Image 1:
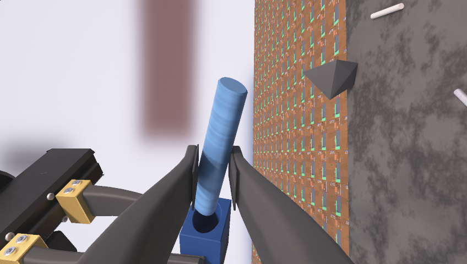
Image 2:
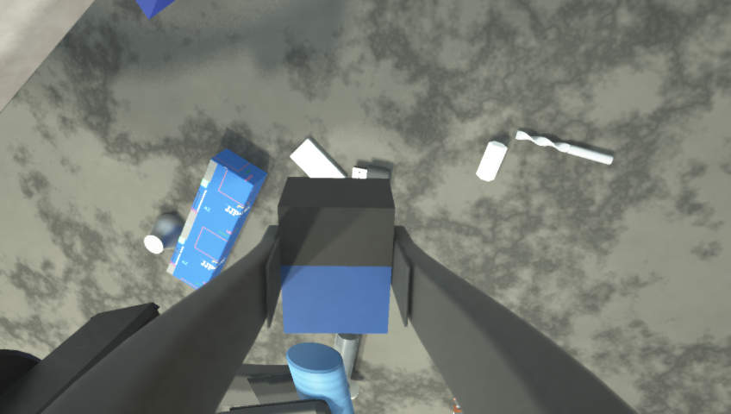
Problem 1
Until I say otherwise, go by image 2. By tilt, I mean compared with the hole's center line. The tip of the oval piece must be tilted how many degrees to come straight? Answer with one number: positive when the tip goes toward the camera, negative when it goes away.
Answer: -9°

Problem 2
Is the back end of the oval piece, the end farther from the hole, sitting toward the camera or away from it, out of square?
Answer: Away from it

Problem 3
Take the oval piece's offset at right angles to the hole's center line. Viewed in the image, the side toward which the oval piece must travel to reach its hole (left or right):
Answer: Right

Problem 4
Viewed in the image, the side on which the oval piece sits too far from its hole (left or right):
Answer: Left

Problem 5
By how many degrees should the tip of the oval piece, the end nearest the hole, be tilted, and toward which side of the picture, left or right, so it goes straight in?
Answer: 9° to the right

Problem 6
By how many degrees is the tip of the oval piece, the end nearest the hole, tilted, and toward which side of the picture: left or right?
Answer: 9° to the left

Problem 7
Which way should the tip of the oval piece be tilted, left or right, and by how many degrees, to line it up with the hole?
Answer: Right, 9 degrees
